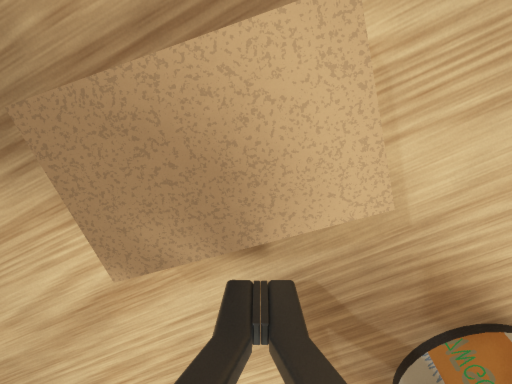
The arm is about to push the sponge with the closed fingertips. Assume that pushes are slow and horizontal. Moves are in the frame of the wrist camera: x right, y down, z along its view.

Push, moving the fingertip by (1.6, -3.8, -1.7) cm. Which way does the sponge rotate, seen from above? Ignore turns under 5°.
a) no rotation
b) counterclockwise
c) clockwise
b
